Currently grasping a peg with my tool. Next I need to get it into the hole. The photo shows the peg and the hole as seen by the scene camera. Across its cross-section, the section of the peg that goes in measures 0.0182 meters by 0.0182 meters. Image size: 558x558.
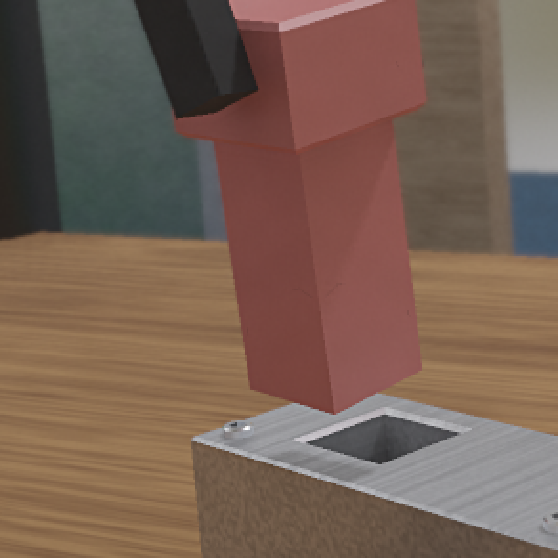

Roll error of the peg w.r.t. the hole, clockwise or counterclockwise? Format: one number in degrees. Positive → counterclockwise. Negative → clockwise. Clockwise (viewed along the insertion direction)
1
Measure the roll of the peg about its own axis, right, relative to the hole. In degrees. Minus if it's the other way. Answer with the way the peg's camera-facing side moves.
1
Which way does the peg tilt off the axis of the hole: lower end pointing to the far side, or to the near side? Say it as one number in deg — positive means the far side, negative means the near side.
6
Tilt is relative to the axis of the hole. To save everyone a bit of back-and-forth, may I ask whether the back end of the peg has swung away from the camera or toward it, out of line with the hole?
Toward
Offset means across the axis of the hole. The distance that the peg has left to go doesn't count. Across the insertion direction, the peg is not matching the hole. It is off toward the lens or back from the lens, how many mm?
Toward the lens, 12.5 mm.
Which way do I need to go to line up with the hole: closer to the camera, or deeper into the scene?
Deeper into the scene.
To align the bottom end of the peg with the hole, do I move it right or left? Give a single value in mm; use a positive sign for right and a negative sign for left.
6.4
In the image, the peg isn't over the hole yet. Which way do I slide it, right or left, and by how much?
Right, 6.4 mm
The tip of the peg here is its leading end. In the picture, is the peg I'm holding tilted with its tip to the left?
No
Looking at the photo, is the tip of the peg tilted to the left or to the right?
To the right.
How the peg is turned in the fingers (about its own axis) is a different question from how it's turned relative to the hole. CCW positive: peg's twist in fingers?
-4°
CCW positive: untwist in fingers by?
+4°
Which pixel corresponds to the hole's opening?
x=382, y=434
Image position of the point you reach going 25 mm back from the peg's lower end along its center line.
x=314, y=219
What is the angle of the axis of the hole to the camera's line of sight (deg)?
72°
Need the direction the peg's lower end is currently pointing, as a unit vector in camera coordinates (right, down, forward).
[0.12, 0.96, 0.26]
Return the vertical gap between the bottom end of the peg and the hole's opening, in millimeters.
13.0 mm
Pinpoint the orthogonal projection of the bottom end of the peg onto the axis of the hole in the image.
x=376, y=353
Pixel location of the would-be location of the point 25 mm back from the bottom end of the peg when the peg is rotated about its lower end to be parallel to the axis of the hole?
x=323, y=213
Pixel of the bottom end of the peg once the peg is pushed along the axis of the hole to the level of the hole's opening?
x=342, y=463
